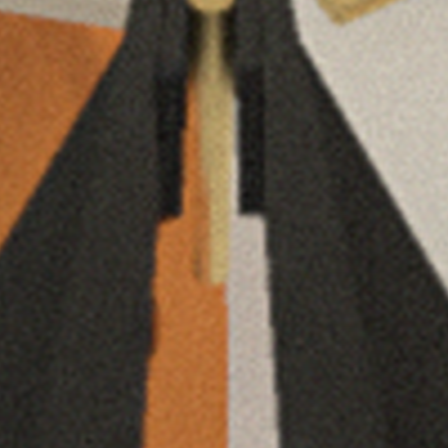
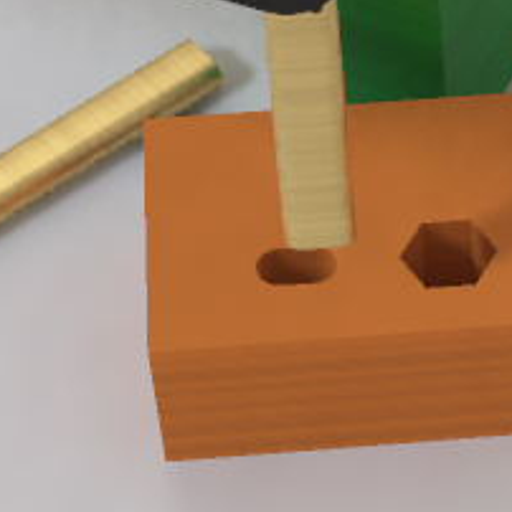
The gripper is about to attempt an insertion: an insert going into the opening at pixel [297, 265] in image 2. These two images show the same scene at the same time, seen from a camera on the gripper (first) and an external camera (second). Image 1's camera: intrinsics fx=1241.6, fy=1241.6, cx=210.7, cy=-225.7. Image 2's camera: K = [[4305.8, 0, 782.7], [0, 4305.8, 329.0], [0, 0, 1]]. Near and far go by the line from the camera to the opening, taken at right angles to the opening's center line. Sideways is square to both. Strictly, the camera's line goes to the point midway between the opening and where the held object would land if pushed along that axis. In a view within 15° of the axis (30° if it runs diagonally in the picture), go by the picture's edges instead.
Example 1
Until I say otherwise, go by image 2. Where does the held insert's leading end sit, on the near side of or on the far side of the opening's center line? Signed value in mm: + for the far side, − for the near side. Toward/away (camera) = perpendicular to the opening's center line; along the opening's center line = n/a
-8

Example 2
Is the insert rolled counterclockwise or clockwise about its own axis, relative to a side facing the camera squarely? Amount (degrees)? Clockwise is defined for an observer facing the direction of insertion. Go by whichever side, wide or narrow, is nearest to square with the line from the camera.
2 deg clockwise

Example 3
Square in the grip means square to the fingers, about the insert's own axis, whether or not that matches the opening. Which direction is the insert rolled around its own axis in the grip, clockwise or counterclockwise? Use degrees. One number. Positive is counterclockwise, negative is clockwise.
0

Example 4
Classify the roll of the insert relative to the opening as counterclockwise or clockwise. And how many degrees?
0 deg

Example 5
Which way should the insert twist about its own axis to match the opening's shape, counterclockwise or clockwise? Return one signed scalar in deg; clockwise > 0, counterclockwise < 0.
0

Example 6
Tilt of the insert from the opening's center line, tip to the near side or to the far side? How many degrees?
14 deg to the near side

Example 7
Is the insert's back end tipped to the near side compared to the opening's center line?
No
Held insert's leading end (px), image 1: (211, 253)
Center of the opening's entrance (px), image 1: (136, 322)
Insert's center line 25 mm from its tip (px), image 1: (211, 149)
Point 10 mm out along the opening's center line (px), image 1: (151, 288)
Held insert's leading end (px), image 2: (320, 238)
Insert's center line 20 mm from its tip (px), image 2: (309, 116)
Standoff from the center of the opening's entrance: 14 mm
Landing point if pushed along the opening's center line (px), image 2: (328, 304)
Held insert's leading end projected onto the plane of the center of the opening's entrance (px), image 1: (187, 303)

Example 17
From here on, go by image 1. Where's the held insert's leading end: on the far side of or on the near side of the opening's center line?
Far side

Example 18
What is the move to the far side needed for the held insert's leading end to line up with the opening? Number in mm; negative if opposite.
-6
